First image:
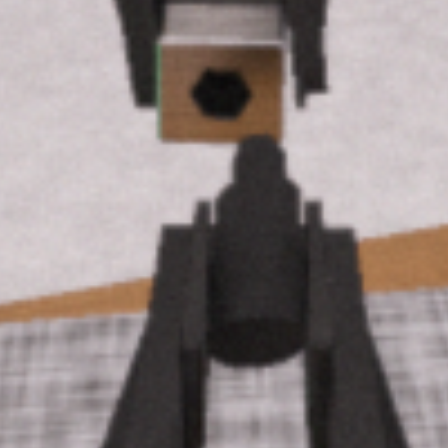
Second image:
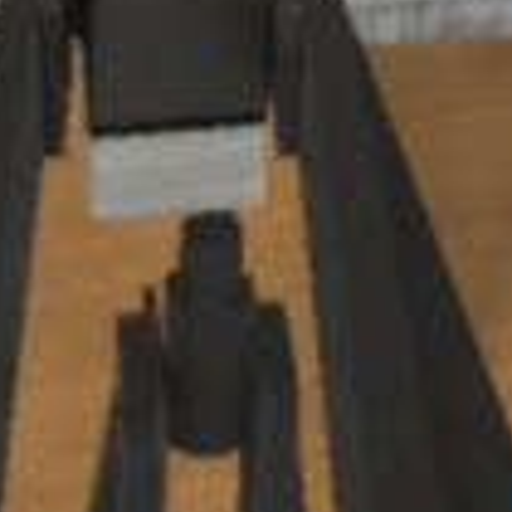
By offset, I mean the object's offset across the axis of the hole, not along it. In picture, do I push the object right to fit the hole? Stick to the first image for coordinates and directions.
No

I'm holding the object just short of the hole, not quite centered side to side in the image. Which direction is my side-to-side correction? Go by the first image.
Leftward.

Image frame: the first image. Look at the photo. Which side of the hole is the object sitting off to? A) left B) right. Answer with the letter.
B

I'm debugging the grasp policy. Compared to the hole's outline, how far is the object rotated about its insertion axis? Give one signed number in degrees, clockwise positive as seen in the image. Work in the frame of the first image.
-11.5°

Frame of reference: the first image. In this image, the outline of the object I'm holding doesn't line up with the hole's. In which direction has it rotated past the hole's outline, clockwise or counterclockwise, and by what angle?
Counterclockwise, 11.5°.

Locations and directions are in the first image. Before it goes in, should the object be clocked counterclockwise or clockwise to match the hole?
clockwise

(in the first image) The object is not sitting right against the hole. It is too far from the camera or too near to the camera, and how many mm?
Too far from the camera, by 1 mm.

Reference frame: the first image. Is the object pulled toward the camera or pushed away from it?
pushed

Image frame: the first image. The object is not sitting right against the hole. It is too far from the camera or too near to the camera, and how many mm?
Too far from the camera, by 1 mm.
